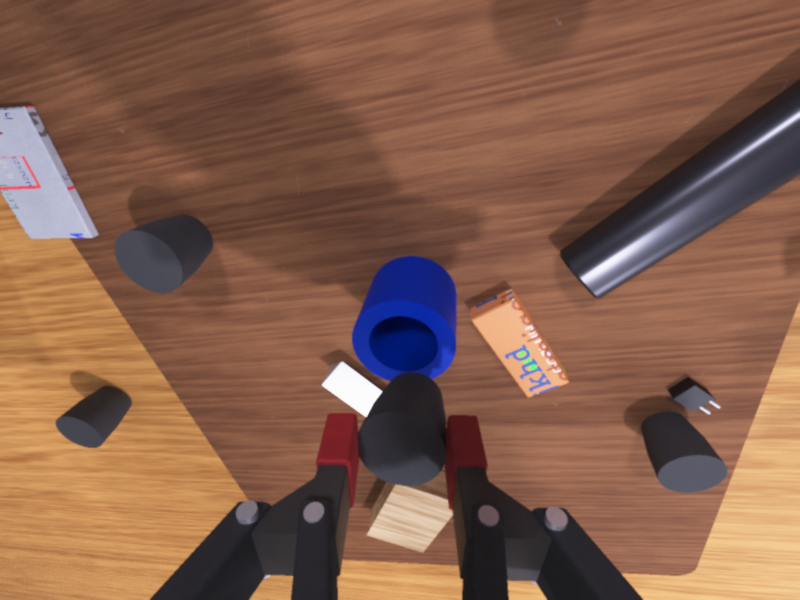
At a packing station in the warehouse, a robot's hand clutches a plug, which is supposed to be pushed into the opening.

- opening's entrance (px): (403,345)
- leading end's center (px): (413,397)
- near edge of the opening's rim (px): (407,316)
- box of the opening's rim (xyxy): [369, 316, 438, 371]
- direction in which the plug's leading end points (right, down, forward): [0.18, -0.33, 0.92]
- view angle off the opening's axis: 39 degrees
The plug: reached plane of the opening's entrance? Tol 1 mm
no
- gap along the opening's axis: 11.7 mm
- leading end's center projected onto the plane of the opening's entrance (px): (416,375)
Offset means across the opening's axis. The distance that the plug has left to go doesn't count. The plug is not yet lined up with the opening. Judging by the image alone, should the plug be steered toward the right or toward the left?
Toward the left
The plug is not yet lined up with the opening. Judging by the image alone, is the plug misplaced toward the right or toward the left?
Toward the right
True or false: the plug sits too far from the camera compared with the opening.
True
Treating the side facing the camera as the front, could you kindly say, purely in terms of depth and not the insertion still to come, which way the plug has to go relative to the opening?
Toward the front
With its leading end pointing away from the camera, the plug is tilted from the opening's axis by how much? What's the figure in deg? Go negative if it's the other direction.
11
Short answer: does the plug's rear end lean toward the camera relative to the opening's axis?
yes
